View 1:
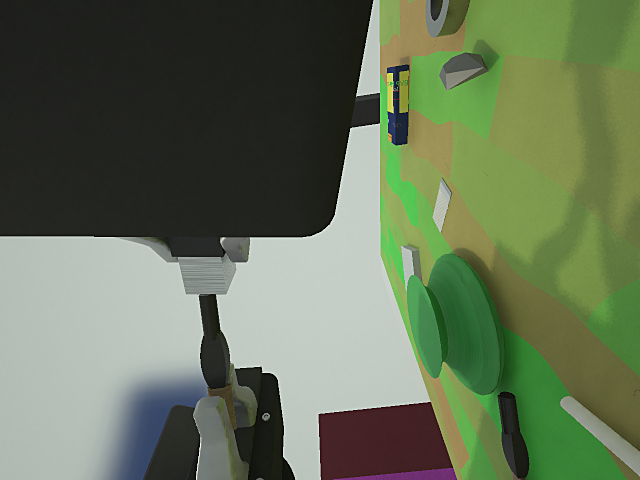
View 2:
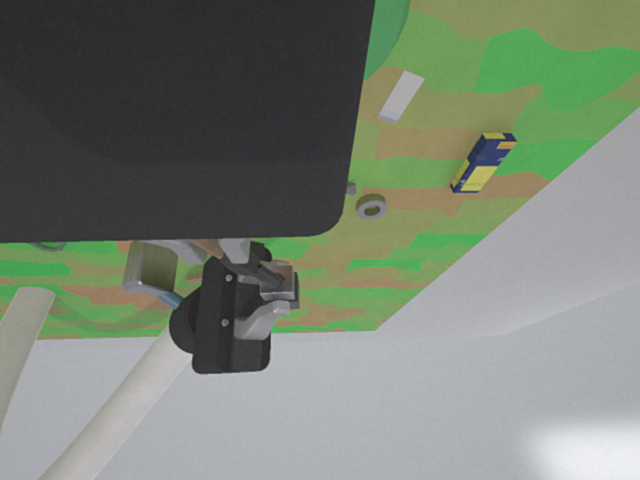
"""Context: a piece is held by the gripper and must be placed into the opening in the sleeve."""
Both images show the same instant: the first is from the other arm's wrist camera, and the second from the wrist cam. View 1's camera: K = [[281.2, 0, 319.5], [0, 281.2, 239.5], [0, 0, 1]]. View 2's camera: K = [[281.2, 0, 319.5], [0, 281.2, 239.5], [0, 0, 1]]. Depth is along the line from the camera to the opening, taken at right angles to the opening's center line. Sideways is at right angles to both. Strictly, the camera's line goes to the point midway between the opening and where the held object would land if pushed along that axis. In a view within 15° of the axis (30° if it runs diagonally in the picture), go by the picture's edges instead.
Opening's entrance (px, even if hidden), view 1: (213, 281)
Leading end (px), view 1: (207, 293)
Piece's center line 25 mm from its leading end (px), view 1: (213, 344)
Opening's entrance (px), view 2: (276, 279)
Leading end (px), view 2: (275, 281)
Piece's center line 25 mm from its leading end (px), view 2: (249, 265)
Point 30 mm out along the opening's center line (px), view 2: (269, 262)
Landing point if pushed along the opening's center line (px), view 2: (276, 284)
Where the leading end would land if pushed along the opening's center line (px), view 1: (205, 281)
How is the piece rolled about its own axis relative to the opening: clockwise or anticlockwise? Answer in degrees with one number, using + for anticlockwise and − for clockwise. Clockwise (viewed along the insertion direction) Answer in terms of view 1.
-1
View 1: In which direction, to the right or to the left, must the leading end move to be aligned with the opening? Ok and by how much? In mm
3.4 mm right
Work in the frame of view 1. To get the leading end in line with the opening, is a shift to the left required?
No
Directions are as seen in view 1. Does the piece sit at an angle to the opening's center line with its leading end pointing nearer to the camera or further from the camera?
Further
